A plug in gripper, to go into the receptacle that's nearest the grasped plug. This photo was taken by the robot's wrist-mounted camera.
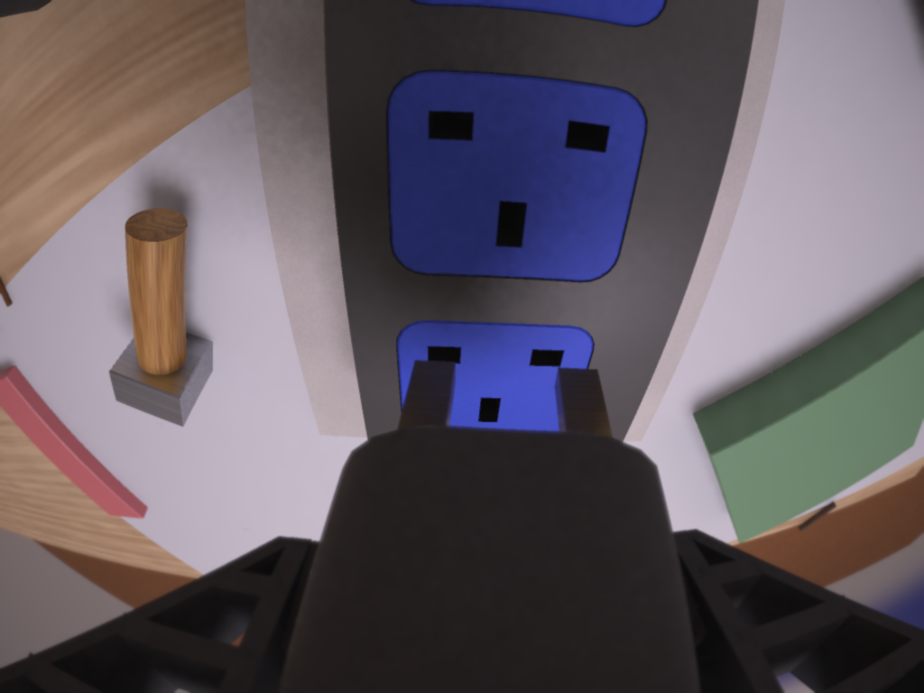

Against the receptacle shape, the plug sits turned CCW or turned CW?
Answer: CCW
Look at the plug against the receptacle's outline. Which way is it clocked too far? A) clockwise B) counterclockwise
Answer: B
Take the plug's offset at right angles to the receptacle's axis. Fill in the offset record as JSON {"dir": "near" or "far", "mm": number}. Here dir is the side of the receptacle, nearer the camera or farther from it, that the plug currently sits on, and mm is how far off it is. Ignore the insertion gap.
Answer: {"dir": "near", "mm": 14.6}
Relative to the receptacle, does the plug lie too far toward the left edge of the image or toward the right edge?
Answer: It lies too far toward the right edge.
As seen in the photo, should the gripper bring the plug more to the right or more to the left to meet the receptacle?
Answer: It should bring it more to the left.
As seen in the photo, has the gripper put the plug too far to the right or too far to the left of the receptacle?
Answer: It has put it too far to the right.
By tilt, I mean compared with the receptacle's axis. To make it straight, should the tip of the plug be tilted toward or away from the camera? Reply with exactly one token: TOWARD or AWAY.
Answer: TOWARD
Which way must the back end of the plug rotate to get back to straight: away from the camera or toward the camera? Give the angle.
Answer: Away from the camera, 2.8°
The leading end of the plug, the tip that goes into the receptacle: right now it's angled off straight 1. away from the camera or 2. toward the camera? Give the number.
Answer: 1
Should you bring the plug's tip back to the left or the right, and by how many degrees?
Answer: The left, 4.4°
